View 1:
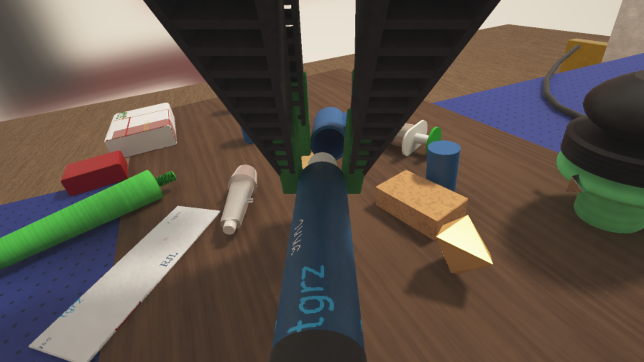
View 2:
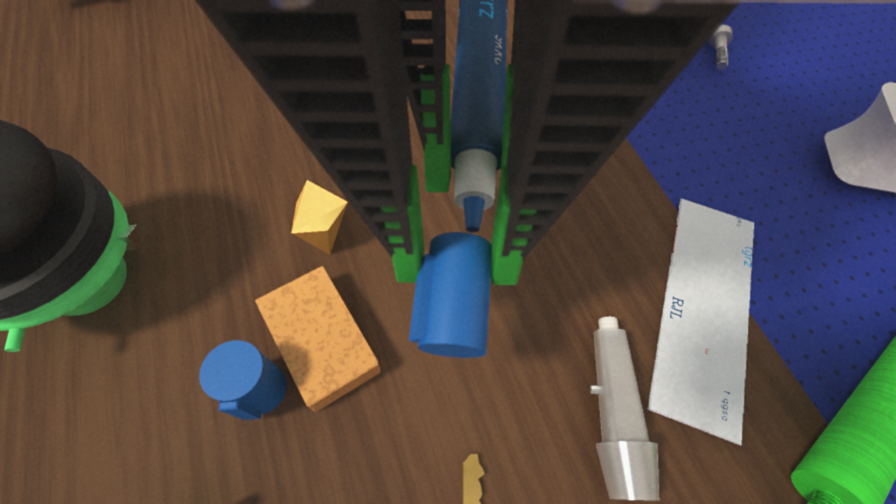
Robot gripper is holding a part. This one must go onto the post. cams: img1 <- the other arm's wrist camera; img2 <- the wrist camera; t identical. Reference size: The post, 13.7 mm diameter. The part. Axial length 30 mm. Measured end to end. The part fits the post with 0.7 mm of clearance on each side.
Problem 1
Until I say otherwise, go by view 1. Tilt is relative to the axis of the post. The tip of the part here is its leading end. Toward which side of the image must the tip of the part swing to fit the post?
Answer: Right
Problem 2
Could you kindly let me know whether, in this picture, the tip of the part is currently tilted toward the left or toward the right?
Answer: The tip is tilted toward the left.
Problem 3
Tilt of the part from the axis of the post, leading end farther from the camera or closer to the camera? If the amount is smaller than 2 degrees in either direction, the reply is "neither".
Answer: neither
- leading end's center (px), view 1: (329, 144)
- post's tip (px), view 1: (322, 156)
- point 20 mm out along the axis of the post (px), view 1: (322, 139)
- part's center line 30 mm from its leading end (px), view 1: (330, 123)
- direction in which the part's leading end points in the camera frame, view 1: [-0.04, 0.48, -0.88]
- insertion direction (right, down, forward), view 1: [-0.01, 0.48, -0.88]
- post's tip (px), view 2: (472, 229)
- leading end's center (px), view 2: (461, 245)
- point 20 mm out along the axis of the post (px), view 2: (469, 292)
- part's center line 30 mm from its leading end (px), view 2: (452, 349)
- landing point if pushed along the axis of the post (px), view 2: (462, 224)
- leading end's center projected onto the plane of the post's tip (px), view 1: (329, 149)
